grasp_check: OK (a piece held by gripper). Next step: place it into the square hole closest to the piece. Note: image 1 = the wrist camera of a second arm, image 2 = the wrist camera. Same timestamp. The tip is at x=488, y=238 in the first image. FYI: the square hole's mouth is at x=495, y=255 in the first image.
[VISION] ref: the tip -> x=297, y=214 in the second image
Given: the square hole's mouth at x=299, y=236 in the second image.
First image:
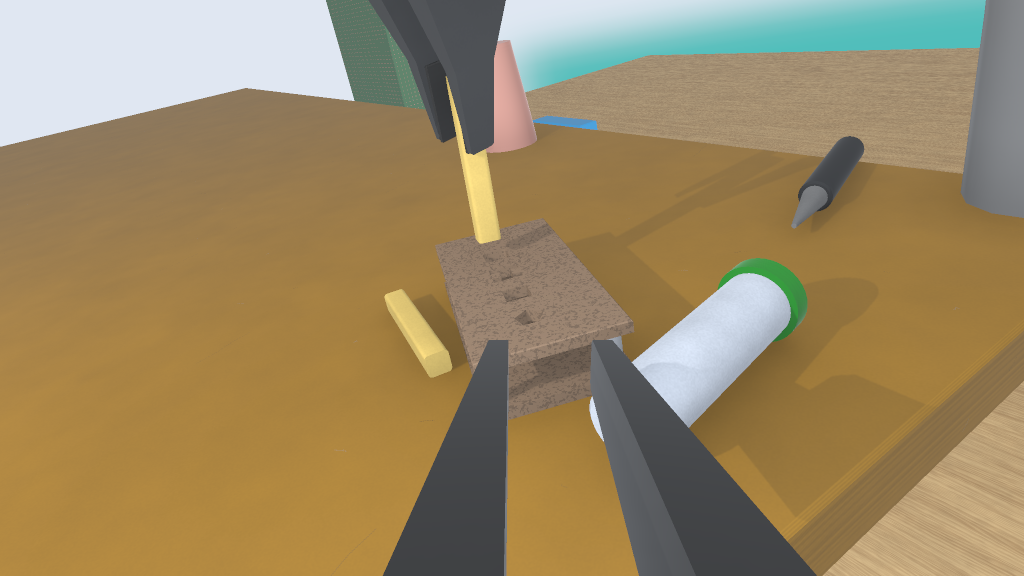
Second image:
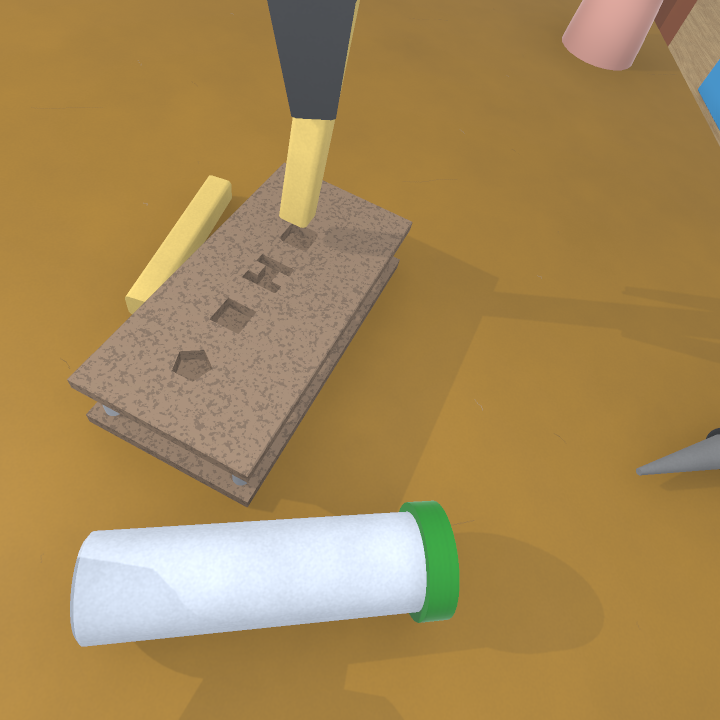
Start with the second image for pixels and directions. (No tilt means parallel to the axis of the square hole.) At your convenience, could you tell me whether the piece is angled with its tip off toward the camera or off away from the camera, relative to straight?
Toward
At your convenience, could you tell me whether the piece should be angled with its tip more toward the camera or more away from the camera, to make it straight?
Away
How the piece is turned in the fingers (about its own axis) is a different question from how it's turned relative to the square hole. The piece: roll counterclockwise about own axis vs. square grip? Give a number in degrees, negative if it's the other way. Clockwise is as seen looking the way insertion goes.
-25
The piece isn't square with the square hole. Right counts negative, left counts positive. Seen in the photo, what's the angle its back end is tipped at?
-3°
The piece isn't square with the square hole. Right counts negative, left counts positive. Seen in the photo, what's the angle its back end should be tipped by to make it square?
3°
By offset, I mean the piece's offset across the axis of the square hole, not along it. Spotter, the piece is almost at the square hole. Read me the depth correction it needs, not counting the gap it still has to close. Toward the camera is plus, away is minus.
+0.9 mm
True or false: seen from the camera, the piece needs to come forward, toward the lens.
True
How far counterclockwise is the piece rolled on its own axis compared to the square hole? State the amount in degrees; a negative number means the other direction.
3
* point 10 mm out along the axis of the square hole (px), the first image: x=491, y=234
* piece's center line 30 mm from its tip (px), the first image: x=476, y=170
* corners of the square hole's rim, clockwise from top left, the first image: x=482, y=254, x=505, y=248, x=510, y=256, x=486, y=263
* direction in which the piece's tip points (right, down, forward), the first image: [0.15, 0.91, 0.39]
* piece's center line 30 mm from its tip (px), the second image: x=311, y=132
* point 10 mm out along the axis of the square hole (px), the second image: x=302, y=214
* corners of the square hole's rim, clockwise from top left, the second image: x=293, y=221, x=320, y=234, x=305, y=252, x=278, y=238
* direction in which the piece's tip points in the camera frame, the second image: [-0.23, 0.56, 0.79]
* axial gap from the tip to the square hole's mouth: 8.6 mm
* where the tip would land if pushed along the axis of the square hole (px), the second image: x=295, y=234
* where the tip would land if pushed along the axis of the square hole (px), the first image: x=492, y=256
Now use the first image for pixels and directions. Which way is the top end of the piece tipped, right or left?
It's tipped right.
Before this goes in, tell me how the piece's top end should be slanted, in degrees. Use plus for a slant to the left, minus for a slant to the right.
+2°
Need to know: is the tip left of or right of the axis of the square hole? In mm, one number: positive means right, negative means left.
-1.7
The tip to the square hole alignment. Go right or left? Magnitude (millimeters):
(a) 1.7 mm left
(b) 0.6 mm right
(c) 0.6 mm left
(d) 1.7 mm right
d
